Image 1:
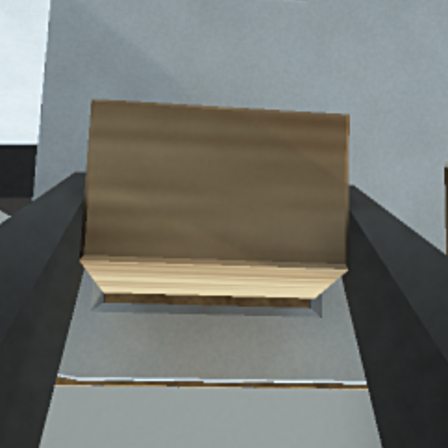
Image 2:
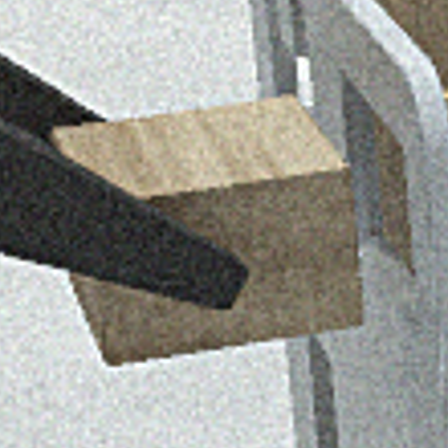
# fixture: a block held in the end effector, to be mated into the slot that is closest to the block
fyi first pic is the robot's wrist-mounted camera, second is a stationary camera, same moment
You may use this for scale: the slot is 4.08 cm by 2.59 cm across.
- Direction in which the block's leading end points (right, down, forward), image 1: [-0.16, 0.23, 0.96]
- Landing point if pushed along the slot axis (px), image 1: [212, 238]
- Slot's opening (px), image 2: [378, 199]
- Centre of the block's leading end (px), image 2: [331, 206]
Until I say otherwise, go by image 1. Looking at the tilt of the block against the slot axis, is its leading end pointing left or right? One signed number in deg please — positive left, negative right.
0
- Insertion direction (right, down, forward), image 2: [0.96, -0.15, 0.25]
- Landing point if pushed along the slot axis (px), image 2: [378, 199]
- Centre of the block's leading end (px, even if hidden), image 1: [213, 231]
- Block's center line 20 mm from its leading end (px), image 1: [216, 209]
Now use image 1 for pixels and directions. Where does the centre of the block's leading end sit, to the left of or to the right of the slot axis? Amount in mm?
0.2 mm right
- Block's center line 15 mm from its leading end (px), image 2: [232, 221]
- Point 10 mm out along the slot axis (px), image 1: [213, 229]
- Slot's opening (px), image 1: [211, 239]
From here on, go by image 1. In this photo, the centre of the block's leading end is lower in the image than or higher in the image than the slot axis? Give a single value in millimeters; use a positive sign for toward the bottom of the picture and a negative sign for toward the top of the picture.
-0.1
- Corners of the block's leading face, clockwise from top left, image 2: [298, 99], [351, 169], [365, 319], [312, 240]
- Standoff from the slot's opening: 7.2 mm
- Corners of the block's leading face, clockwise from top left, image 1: [115, 168], [312, 178], [310, 295], [107, 289]
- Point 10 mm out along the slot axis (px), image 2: [313, 209]
